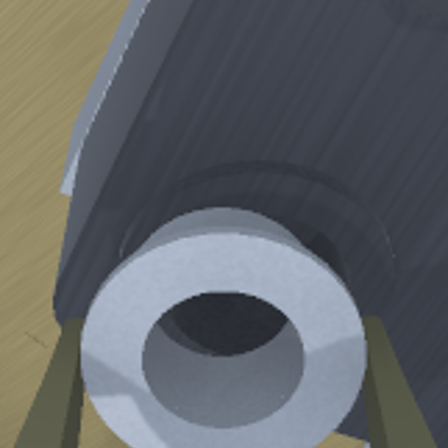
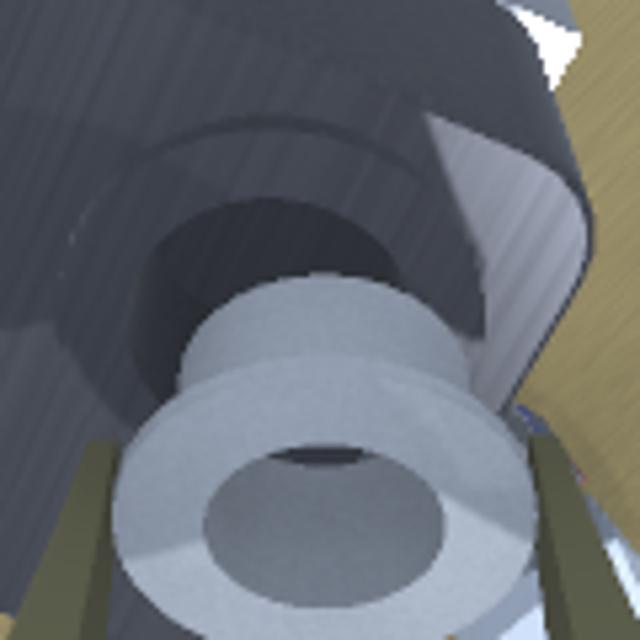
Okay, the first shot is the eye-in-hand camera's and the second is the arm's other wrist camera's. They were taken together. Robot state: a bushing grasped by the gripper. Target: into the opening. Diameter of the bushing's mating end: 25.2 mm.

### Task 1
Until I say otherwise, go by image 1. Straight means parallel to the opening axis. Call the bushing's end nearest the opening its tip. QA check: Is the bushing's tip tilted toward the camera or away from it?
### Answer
The tip is tilted 11° away from the camera.
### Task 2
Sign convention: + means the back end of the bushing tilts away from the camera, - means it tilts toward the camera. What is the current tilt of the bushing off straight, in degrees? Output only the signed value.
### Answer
-11
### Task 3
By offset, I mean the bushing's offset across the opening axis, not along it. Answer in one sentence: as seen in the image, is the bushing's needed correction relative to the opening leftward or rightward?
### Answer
Its needed correction is rightward.
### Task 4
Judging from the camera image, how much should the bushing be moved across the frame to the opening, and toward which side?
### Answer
5 mm toward the right
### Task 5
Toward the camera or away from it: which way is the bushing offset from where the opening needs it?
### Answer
Toward
